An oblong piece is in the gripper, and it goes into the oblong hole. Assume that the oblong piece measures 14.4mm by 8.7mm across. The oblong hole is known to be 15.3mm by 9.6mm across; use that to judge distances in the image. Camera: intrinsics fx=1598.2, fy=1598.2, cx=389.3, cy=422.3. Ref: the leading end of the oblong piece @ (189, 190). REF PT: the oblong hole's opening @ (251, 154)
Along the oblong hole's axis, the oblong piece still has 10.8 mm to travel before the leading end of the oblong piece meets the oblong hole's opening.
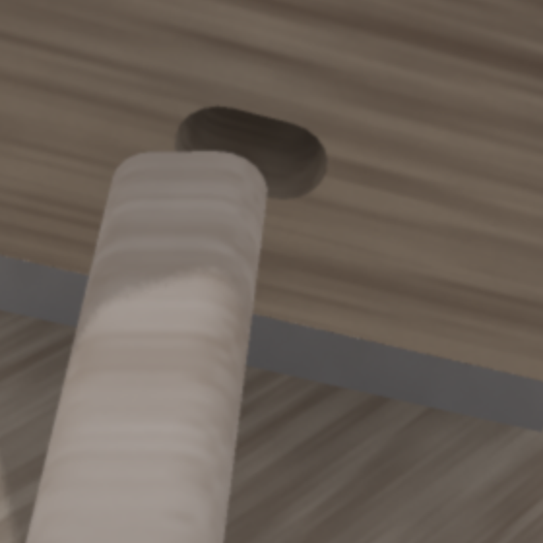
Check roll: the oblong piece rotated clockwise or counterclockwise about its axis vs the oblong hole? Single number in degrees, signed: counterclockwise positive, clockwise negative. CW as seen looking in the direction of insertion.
17.9
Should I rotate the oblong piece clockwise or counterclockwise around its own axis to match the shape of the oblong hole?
clockwise
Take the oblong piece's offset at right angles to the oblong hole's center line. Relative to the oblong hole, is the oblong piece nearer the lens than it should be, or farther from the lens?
Nearer
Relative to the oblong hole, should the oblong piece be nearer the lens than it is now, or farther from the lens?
Farther
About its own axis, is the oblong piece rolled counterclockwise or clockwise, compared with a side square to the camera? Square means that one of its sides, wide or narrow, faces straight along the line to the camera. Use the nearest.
counterclockwise
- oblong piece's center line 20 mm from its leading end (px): (163, 337)
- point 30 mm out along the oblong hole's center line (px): (221, 364)
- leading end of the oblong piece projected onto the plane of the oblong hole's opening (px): (202, 121)
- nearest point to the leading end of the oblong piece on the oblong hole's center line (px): (241, 223)
